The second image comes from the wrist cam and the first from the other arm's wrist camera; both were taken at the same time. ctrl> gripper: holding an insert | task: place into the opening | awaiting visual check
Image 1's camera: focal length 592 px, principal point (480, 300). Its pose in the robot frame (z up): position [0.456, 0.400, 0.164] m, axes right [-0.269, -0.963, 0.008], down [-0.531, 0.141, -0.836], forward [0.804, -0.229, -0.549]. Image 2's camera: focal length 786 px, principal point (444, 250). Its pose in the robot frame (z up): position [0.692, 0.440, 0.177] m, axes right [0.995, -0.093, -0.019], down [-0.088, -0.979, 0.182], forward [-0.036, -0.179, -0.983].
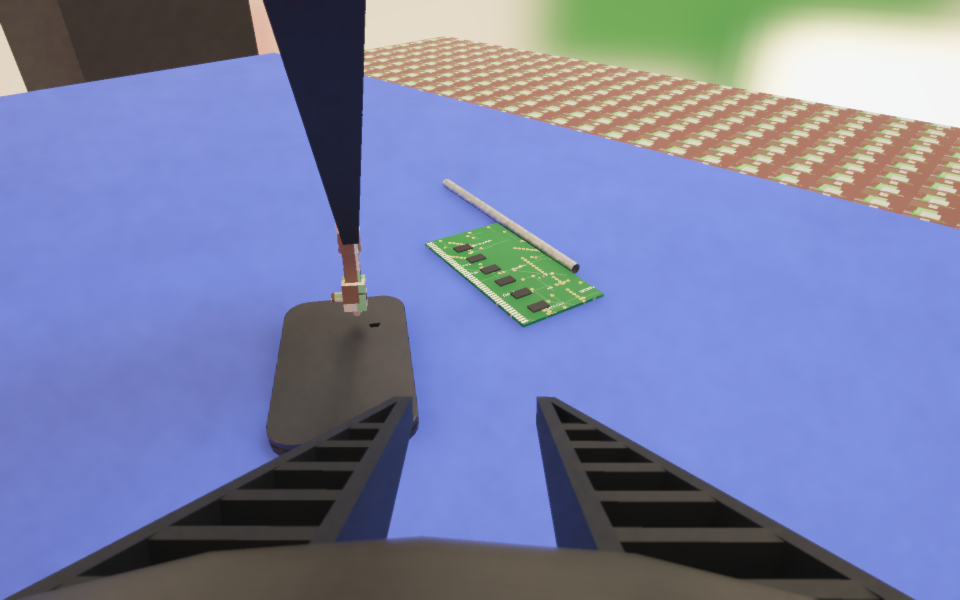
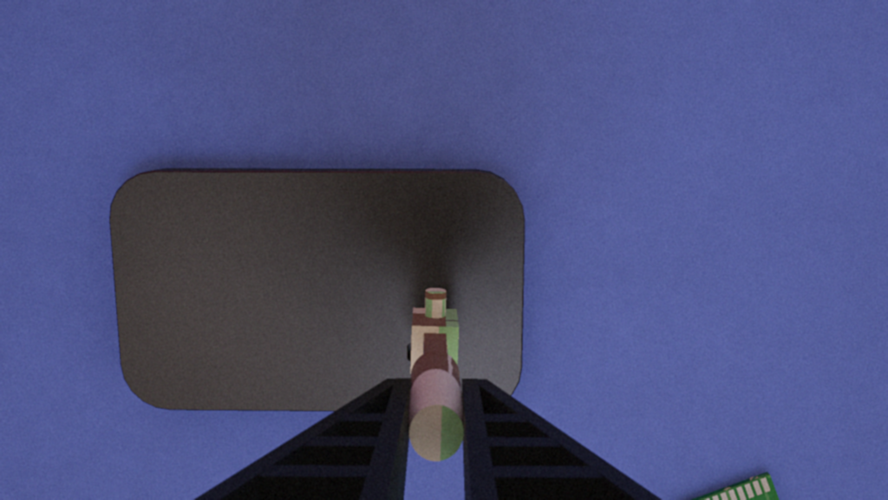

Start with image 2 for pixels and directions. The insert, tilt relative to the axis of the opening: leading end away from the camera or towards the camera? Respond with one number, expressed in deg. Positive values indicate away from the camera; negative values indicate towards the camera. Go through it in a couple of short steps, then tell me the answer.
If it were straight, the insert would be seen about 16° from end-on
It's seen about 17° from end-on
Its rear end leans 17 - 16 = 1° away from the camera, so its leading end points towards the camera
Answer: -1

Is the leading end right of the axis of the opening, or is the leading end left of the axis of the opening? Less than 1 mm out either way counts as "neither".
right

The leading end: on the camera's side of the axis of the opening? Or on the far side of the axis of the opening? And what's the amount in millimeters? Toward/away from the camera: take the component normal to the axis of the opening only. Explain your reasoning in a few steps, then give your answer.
Image 2: leading end at (434, 324), opening at (413, 352)
Image 1: leading end at (357, 314), opening at (374, 325)
Let g be the gap along the axis, d the offset away from image 2's camera, and s the offset to the right in image 2
s ≈ 3.5 mm
In image 2 it looks -6.7 mm out along the axis: 0.31 g + 0.95 d - 0.03 s = -6.7
In image 1 it looks 5.5 mm out along the axis: 0.82 g - 0.1 d + 0.57 s = 5.5
Solving: g = 3.3 mm, d = -8.0 mm
Answer: 8.0 mm to the camera's side
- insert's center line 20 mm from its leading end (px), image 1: (352, 276)
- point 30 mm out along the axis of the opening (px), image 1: (368, 267)
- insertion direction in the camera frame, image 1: [-0.01, 0.84, 0.55]
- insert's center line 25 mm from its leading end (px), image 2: (434, 362)
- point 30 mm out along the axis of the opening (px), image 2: (404, 401)
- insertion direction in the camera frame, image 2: [0.02, -0.18, 0.98]
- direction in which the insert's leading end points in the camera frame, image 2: [-0.02, -0.19, 0.98]
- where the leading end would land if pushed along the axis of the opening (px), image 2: (434, 320)
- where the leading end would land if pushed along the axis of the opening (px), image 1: (357, 320)

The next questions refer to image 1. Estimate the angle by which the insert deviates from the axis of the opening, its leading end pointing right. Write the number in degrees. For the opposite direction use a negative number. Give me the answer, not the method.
-1
